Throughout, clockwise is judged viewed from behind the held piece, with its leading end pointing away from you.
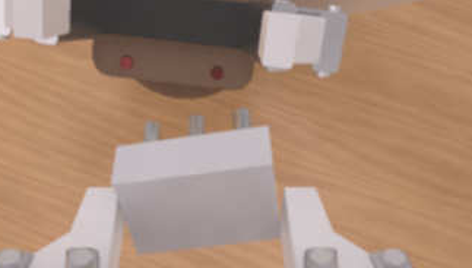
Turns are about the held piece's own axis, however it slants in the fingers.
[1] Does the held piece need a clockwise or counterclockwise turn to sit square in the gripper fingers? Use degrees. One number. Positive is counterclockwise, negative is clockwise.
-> -10
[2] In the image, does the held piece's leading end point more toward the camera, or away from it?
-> Away
